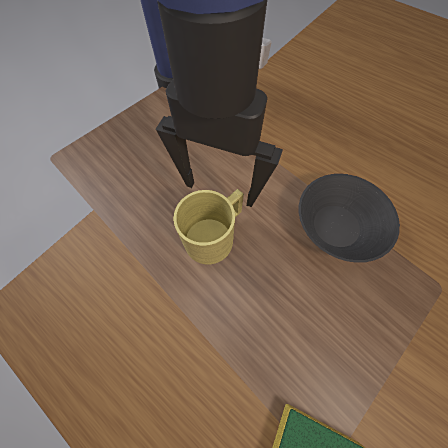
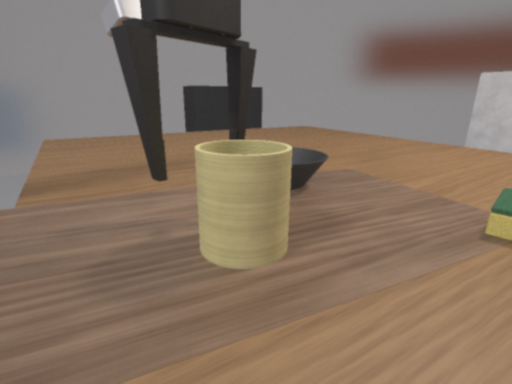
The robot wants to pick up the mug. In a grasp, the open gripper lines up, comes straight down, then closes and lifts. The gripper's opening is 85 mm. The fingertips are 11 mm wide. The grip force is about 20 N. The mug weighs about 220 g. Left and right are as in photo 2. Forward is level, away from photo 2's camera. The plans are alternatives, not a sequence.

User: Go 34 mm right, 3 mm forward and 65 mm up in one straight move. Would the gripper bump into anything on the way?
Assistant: No.

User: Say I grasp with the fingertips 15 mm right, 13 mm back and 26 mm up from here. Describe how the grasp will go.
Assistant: It slips out as the fingers close.

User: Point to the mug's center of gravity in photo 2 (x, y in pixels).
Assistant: (241, 203)

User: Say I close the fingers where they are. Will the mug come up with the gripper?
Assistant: Yes.

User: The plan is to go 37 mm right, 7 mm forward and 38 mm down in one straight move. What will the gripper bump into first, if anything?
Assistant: The mug

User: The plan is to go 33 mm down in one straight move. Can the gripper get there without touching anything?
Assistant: Yes.

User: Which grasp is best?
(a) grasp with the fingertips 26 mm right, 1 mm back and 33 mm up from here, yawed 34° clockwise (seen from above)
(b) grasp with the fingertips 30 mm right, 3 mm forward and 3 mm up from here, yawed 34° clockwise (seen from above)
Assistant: (b)

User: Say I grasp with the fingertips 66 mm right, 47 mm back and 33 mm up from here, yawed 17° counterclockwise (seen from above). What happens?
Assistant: The fingers miss it, and close on air.

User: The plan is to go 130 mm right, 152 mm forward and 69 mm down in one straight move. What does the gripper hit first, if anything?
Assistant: The mug

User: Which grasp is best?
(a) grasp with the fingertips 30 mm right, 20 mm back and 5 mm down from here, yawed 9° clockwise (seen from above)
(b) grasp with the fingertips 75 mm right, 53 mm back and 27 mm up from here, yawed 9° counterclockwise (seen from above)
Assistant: (a)
